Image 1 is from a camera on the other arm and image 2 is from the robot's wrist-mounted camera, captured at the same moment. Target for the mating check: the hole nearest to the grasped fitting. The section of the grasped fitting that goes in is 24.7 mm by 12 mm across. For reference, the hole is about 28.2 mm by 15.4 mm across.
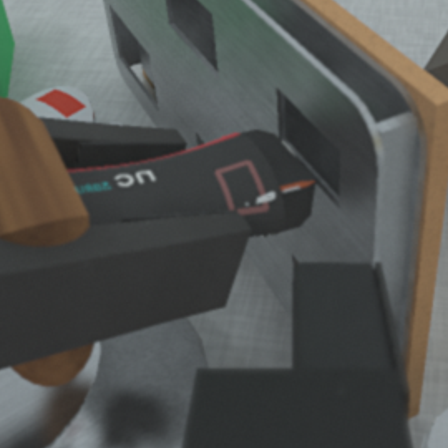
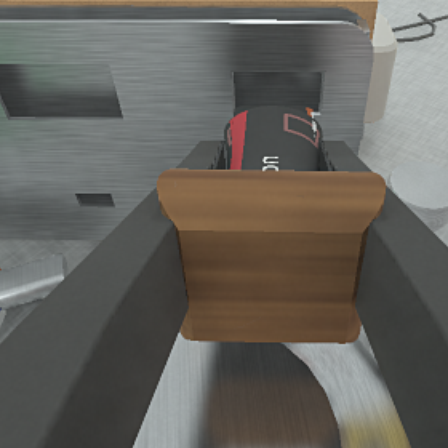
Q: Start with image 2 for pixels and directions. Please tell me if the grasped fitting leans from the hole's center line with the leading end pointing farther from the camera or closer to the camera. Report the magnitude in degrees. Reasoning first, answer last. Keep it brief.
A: If it were straight, the grasped fitting would be seen about 37° from end-on
It's seen about 29° from end-on
Its back end leans 37 - 29 = 8° closer to the camera, so its leading end points farther from the camera
Final answer: 8° farther

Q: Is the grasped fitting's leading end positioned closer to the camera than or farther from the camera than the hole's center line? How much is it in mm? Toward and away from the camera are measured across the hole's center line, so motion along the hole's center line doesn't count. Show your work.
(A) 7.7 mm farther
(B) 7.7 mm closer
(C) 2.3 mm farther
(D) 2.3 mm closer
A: Image 2: leading end at (273, 119), hole at (277, 94)
Image 1: leading end at (292, 173), hole at (306, 146)
Let g be the gap along the axis, d the offset away from image 2's camera, and s the offset to the right in image 2
s ≈ -1.3 mm
In image 2 it looks 8.3 mm out along the axis: 0.55 g + 0.83 d + 0.01 s = 8.3
In image 1 it looks 5.5 mm out along the axis: 0.92 g + 0.25 d - 0.29 s = 5.5
Solving: g = 3.5 mm, d = 7.7 mm
Final answer: A
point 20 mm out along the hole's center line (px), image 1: (230, 174)
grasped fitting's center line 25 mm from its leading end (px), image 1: (196, 196)
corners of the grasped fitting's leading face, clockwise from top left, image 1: (274, 133), (316, 180), (311, 214), (271, 166)
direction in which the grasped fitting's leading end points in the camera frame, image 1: [0.87, -0.20, 0.45]
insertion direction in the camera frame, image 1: [0.87, -0.32, 0.37]
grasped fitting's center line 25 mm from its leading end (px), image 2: (272, 162)
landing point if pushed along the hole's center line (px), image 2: (273, 113)
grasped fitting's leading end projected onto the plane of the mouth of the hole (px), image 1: (304, 168)

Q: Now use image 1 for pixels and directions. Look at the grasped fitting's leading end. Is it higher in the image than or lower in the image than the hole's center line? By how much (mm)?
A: 4.8 mm lower

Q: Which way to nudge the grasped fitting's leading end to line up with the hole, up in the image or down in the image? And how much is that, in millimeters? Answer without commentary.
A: 4.8 mm up
